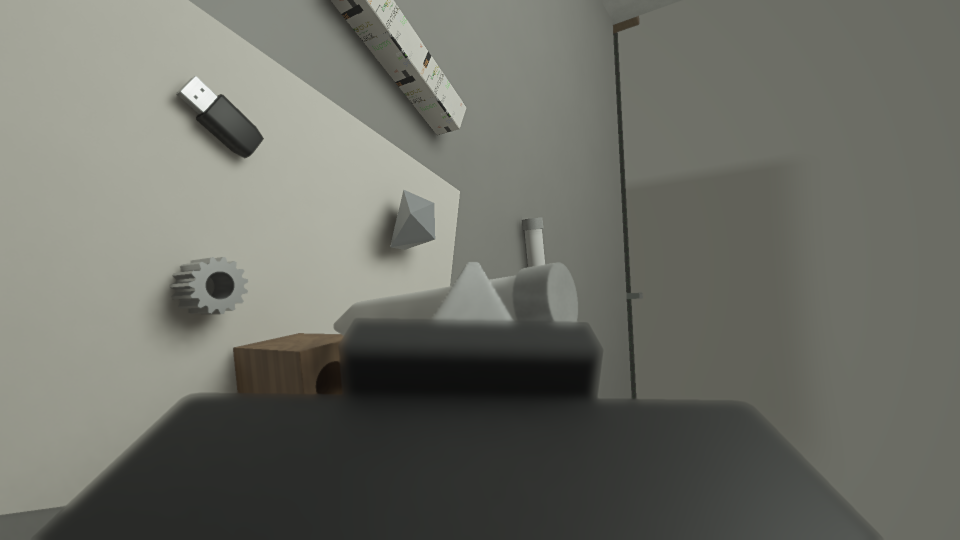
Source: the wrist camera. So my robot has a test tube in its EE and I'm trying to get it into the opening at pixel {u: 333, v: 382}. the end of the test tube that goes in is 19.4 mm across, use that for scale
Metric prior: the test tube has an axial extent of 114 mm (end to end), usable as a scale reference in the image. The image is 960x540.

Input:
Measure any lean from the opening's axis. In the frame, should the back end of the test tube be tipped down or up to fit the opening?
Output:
down
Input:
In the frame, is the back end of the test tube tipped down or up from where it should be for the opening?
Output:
up
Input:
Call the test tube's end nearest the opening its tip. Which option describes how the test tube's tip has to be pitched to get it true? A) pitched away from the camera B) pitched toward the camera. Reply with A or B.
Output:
B
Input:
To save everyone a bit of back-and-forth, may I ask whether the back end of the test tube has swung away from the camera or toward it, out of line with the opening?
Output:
Toward
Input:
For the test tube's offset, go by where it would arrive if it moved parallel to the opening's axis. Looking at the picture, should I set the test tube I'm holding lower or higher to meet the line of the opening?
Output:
lower
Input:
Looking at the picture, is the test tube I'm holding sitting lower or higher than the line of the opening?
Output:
higher
